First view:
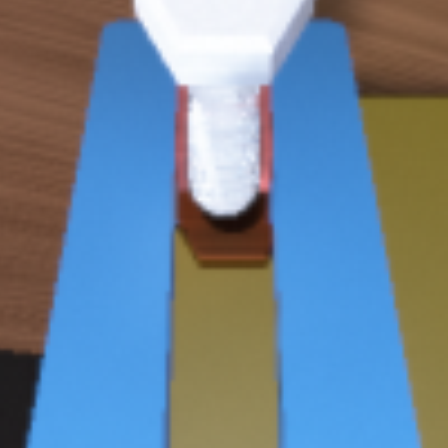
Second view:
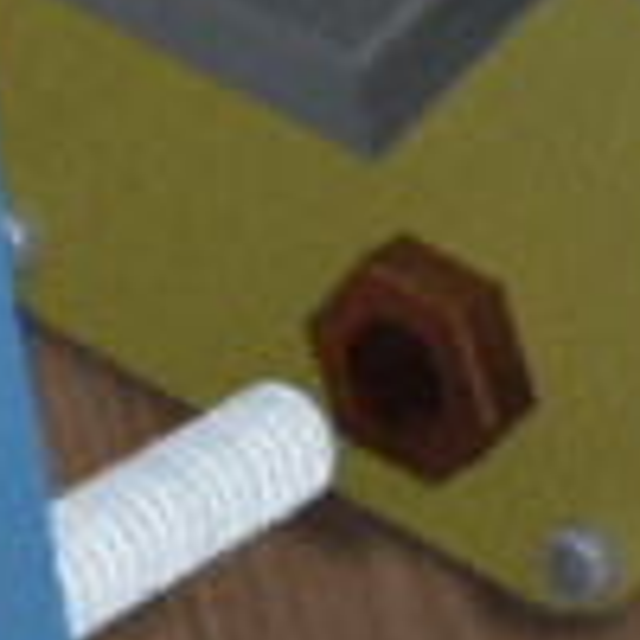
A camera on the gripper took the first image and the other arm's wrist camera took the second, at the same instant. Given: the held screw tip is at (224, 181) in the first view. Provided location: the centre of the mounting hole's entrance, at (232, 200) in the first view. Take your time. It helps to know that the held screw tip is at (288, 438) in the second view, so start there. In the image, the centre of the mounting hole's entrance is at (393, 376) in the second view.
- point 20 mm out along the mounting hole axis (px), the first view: (233, 148)
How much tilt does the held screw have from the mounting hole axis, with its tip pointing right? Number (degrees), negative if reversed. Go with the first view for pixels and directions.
0
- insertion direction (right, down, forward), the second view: [0.68, -0.40, 0.61]
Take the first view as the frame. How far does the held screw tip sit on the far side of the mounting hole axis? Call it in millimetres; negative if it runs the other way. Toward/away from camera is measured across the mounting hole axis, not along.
-1.1
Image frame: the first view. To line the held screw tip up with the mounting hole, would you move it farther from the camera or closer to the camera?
farther
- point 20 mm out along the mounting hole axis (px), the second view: (188, 497)
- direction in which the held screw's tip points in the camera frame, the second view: [0.68, -0.40, 0.61]
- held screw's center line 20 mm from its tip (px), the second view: (72, 566)
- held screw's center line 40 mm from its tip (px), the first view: (224, 44)
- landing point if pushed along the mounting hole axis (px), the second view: (407, 368)
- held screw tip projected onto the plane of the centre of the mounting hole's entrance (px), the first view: (224, 209)
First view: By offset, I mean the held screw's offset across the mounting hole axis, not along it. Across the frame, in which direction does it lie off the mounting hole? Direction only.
left
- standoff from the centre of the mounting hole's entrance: 11.8 mm
